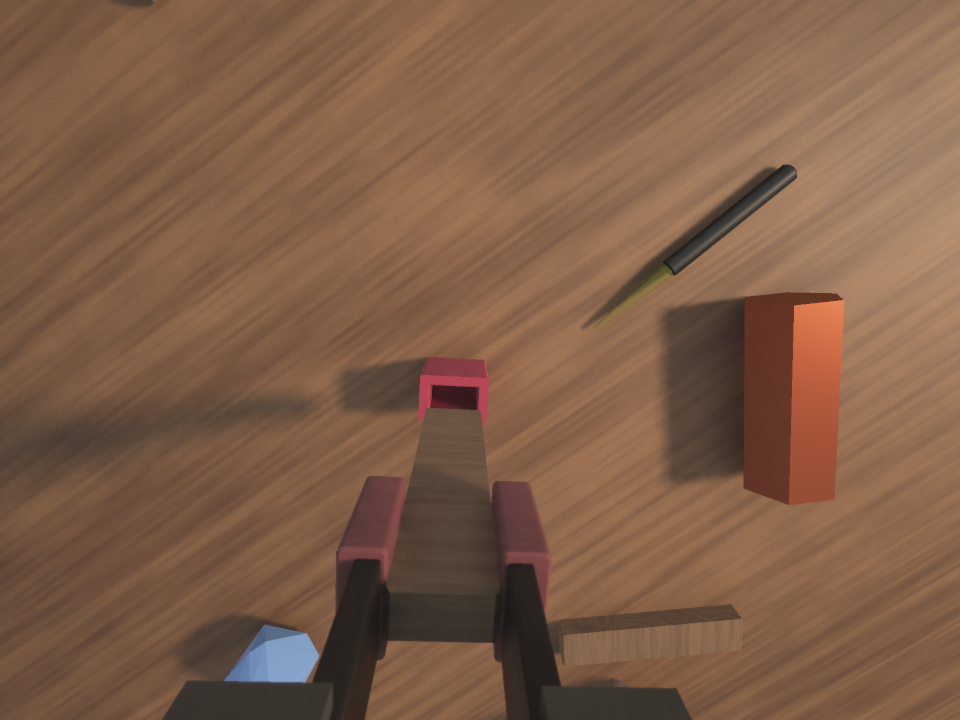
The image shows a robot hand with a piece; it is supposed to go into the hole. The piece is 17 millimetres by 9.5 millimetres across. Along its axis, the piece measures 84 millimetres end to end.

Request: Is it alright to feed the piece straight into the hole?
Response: Yes. It's lined up and straight, so push it straight in.
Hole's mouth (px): [453, 399]
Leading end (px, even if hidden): [452, 422]
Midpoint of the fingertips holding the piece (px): [447, 523]
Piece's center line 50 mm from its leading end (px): [448, 502]
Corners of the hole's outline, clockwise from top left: [430, 385], [478, 387], [476, 413], [429, 411]
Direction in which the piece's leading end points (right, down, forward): [-0.04, -0.20, 0.98]
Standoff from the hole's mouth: 23.8 mm
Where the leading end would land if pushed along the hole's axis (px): [453, 399]
